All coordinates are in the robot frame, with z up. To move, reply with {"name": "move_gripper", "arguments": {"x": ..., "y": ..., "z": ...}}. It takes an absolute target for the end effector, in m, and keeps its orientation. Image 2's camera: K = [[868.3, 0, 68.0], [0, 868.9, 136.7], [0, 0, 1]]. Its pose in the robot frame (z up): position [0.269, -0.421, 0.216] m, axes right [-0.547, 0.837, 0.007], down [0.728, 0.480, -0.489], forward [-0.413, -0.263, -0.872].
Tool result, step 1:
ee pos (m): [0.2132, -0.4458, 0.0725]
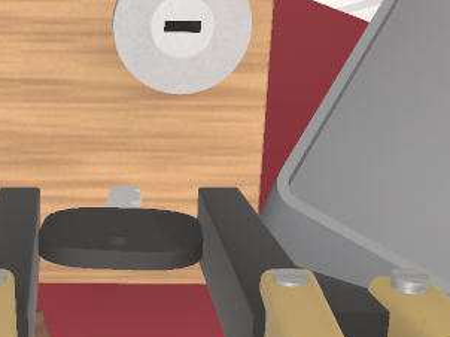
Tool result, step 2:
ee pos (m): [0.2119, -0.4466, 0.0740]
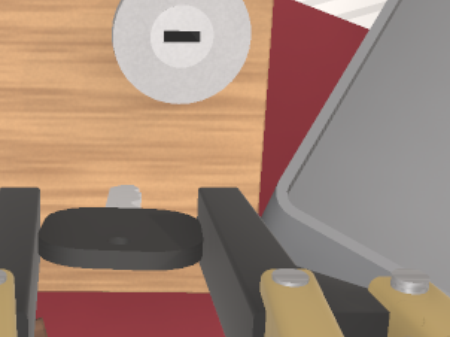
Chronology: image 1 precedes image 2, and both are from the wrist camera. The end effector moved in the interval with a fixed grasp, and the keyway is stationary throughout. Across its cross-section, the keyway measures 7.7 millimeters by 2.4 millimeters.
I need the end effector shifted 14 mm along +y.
{"name": "move_gripper", "arguments": {"x": 0.2119, "y": -0.4326, "z": 0.0740}}
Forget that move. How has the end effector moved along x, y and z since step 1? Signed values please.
[-0.0013, -0.0008, 0.0015]
